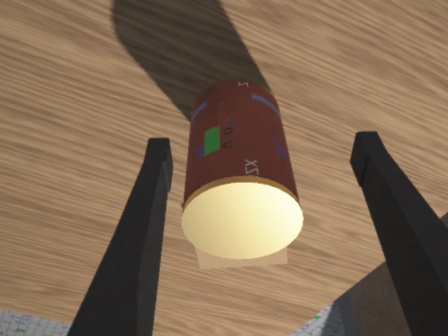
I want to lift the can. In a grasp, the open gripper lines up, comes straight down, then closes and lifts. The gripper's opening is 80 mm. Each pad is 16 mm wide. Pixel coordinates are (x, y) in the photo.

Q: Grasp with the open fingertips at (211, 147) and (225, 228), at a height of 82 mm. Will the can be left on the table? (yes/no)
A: no
